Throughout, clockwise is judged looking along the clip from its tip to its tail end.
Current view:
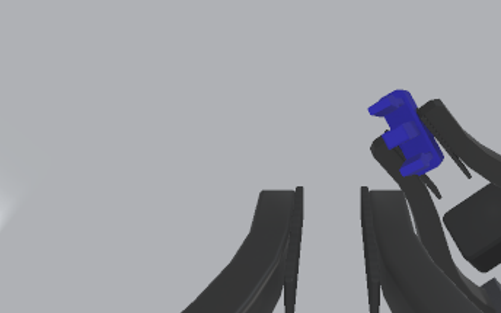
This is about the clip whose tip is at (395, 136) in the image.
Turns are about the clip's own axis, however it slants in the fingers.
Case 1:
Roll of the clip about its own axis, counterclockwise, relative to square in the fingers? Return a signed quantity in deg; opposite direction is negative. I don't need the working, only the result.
-8
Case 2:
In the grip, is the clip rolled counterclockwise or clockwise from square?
Clockwise
